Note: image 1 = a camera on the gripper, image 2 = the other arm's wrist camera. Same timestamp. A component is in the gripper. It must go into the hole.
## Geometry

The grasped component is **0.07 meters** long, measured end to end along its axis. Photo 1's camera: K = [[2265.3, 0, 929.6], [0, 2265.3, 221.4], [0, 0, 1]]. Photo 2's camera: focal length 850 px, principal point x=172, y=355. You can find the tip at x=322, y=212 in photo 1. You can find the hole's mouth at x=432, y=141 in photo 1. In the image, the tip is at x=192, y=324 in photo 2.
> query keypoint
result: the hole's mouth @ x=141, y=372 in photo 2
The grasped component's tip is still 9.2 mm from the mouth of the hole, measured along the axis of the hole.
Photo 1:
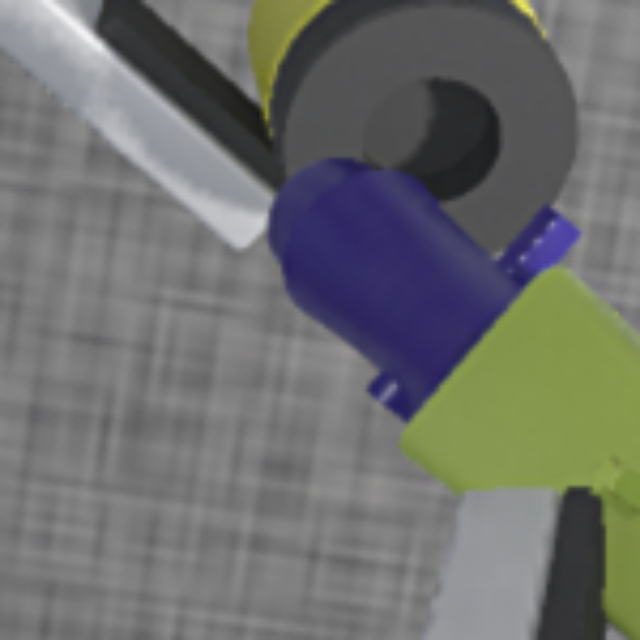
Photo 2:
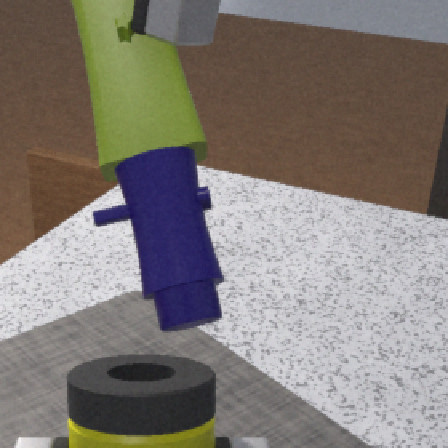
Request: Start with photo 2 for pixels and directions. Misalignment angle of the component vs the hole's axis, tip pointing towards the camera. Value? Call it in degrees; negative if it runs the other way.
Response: 19

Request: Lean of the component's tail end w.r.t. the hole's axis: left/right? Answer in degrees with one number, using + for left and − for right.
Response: 13

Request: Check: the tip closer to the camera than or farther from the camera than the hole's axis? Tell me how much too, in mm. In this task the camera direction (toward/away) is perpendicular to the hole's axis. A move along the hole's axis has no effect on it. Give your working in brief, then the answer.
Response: Photo 2: tip at x=192, y=324, hole at x=141, y=372
Photo 1: tip at x=322, y=212, hole at x=432, y=141
Let g be the gap along the axis, d the offset away from photo 2's camera, and s the offset to the right in photo 2
s ≈ 8.0 mm
In photo 2 it looks 7.2 mm out along the axis: 0.96 g + 0.27 d - 0.01 s = 7.2
In photo 1 it looks 1.9 mm out along the axis: 0.45 g + 0.83 d + 0.34 s = 1.9
Solving: g = 9.3 mm, d = -6.0 mm
Answer: closer, 6.0 mm
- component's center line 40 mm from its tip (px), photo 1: x=633, y=489
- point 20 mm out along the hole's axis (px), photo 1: x=480, y=255
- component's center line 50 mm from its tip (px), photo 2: x=121, y=16
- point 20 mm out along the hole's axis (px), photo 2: x=140, y=249
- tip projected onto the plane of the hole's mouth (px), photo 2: x=191, y=382
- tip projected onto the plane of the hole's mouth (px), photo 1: x=307, y=161

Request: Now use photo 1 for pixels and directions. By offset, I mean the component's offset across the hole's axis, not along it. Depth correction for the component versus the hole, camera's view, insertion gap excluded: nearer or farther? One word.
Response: farther

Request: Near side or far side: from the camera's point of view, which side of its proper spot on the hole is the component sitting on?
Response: Near side
